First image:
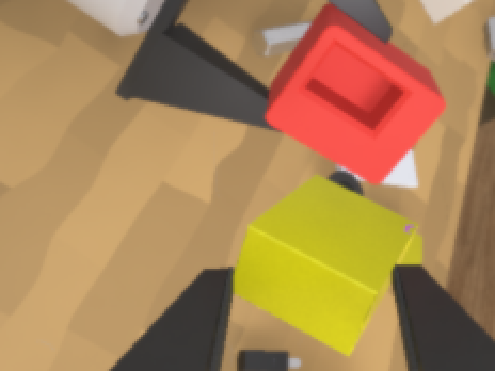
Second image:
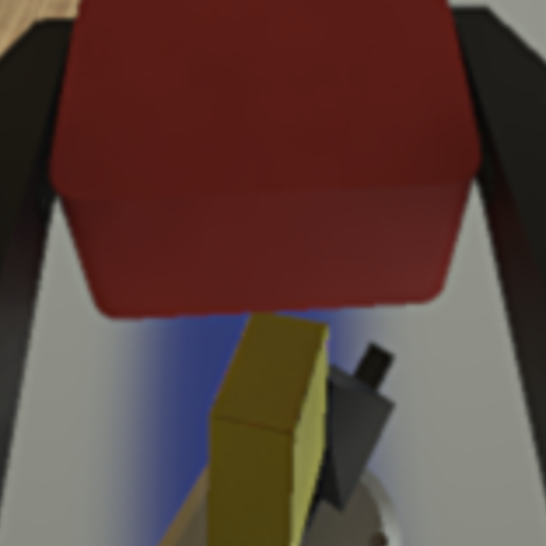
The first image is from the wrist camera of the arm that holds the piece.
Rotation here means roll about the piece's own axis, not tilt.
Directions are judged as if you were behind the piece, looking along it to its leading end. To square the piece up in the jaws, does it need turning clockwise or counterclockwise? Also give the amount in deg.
counterclockwise, 20.0 degrees
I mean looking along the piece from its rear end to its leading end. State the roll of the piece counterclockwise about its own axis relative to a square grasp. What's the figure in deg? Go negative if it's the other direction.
-20.0
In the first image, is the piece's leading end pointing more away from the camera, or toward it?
away
